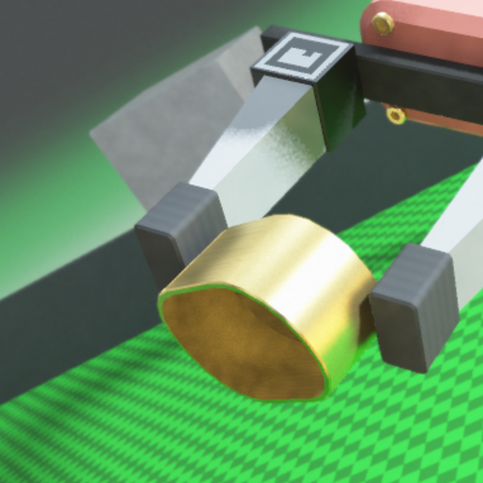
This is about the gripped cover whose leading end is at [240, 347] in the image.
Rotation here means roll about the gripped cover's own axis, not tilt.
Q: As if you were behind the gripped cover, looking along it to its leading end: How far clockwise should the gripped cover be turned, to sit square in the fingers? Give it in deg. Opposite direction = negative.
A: -32

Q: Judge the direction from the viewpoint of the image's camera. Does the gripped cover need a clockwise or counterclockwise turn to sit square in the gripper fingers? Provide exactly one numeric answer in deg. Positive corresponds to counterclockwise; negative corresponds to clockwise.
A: -32

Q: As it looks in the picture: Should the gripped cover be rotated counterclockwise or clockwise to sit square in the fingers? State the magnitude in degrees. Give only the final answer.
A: 32° clockwise

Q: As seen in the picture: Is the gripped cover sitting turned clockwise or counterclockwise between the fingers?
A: Counterclockwise
